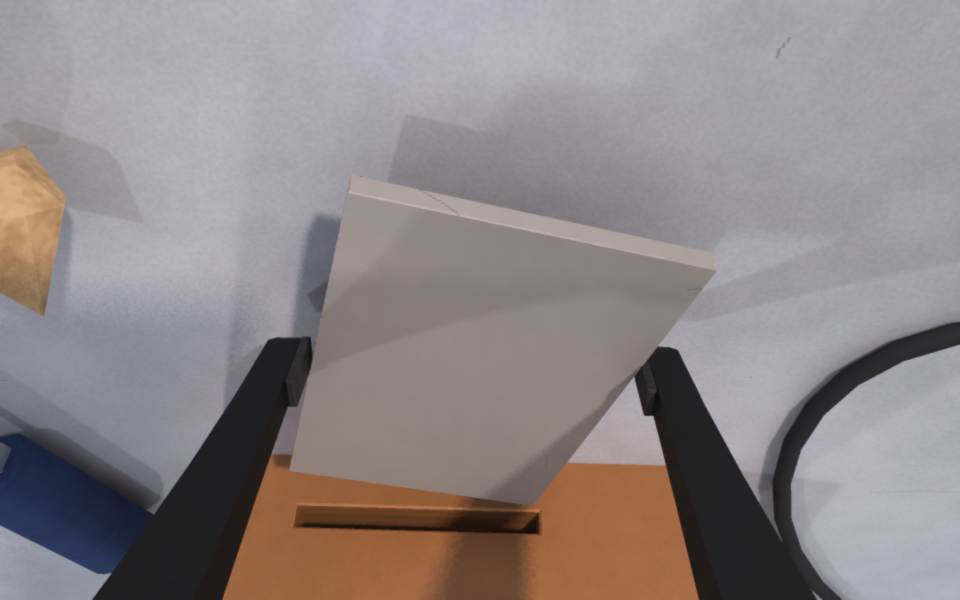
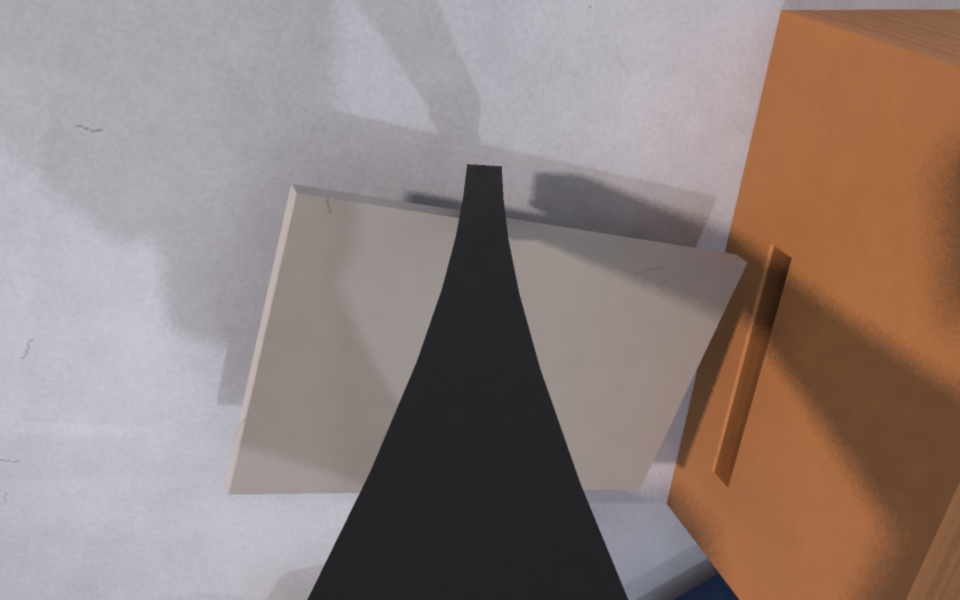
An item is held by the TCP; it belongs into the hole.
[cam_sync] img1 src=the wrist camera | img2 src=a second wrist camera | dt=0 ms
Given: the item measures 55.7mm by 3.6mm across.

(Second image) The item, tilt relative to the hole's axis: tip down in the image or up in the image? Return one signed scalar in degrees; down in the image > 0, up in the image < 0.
10

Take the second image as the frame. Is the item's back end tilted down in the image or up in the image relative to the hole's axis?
up

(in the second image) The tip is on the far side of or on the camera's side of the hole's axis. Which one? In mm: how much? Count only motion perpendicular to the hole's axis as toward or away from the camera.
far side, 2 mm

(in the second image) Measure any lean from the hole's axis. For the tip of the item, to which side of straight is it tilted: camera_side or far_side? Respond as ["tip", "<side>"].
["tip", "far_side"]

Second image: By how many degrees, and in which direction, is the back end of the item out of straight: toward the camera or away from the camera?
10°, toward the camera

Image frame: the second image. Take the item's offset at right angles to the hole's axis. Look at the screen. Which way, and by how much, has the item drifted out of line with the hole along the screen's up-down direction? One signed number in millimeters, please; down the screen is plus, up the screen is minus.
-2 mm

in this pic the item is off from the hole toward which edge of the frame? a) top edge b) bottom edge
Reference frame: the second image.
a
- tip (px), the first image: (415, 481)
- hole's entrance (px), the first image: (417, 518)
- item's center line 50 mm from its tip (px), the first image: (472, 364)
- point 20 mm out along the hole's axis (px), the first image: (413, 478)
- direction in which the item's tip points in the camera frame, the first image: [-0.27, 0.59, 0.76]
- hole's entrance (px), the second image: (747, 375)
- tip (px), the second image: (686, 378)
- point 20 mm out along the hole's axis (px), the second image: (664, 390)
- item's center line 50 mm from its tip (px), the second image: (471, 364)
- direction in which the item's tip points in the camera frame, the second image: [0.88, 0.09, 0.46]
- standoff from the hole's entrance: 13 mm
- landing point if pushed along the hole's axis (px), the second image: (739, 369)
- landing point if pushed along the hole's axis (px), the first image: (417, 507)

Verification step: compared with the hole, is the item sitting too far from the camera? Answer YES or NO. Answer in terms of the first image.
YES

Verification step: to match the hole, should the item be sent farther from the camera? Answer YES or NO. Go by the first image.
NO
